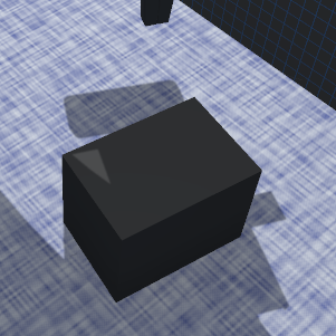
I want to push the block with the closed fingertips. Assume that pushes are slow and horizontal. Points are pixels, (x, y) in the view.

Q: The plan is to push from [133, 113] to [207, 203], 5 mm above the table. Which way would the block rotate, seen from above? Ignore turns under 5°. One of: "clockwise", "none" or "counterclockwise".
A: clockwise
